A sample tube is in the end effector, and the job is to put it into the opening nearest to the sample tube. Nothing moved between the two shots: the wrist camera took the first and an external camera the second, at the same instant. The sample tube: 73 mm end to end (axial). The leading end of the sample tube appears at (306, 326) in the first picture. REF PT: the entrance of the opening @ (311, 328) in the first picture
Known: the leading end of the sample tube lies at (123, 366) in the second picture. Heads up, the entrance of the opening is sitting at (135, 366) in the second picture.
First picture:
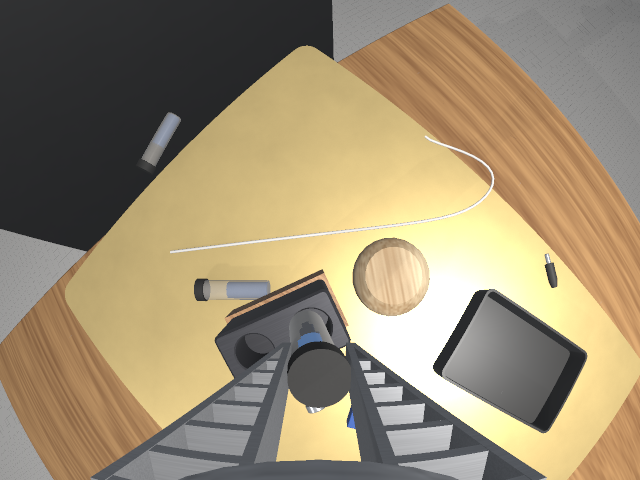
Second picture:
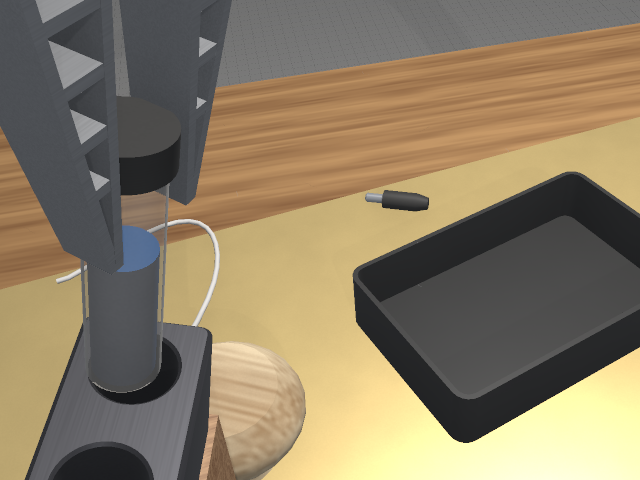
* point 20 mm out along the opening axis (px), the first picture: (311, 339)
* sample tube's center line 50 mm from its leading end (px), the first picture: (314, 357)
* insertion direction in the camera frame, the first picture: [-0.03, 0.00, 1.00]
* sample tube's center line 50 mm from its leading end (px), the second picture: (123, 213)
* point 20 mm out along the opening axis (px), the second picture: (132, 315)
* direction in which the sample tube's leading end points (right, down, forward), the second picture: [-0.16, 0.76, 0.63]
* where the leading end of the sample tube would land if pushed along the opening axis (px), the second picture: (123, 370)
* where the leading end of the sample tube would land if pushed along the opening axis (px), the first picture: (306, 325)
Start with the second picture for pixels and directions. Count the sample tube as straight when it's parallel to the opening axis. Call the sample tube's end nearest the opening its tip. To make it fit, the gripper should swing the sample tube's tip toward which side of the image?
Right
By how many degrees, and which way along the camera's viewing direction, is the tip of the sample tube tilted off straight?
3° toward the camera
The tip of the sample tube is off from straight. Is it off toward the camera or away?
toward
